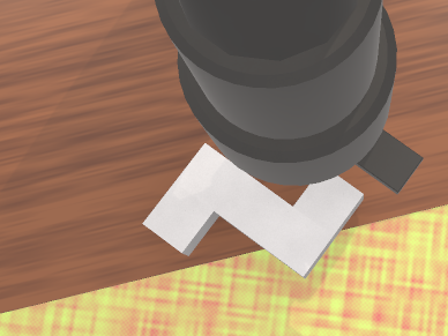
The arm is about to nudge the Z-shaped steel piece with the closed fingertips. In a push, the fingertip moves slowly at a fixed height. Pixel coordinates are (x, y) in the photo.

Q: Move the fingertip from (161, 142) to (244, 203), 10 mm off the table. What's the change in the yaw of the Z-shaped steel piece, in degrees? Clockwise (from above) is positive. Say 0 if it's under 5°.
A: 0

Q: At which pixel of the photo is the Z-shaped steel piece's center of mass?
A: (255, 211)
